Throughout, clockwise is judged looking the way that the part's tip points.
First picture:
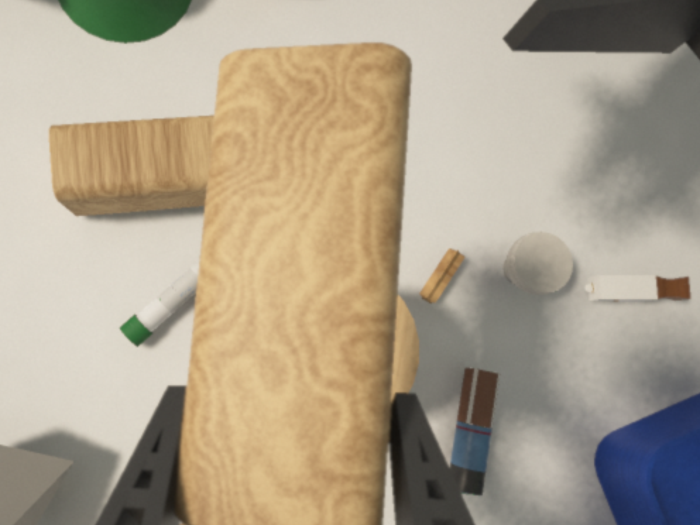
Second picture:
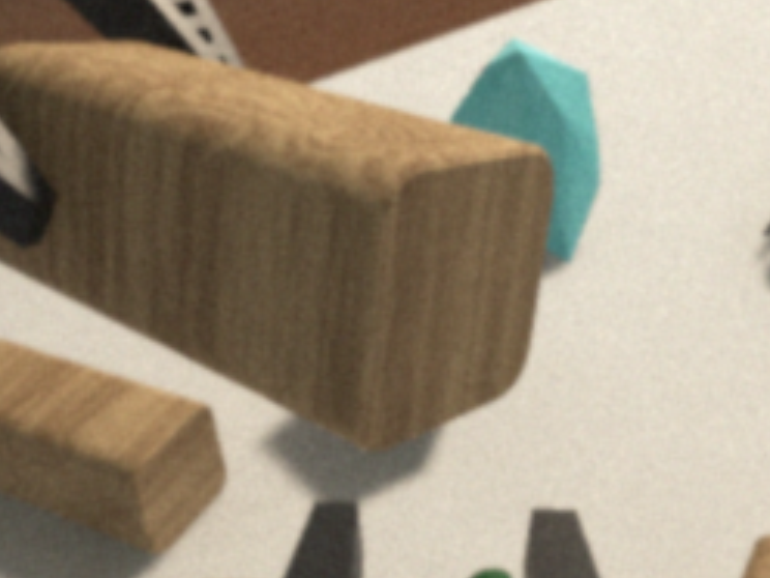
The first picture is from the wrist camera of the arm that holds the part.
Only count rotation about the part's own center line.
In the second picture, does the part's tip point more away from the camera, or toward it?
Toward
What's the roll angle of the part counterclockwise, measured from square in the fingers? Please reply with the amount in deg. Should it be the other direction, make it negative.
12
